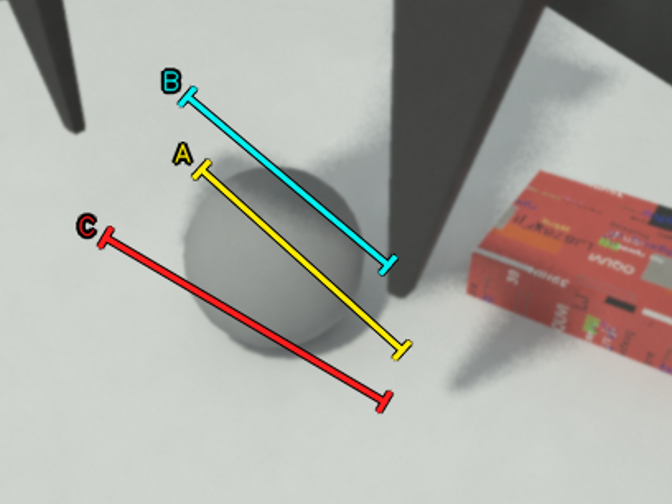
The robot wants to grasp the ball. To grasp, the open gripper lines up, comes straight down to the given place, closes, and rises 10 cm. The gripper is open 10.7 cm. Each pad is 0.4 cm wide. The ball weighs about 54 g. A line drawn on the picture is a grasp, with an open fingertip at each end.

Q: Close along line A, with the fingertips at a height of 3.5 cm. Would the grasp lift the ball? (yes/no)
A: yes
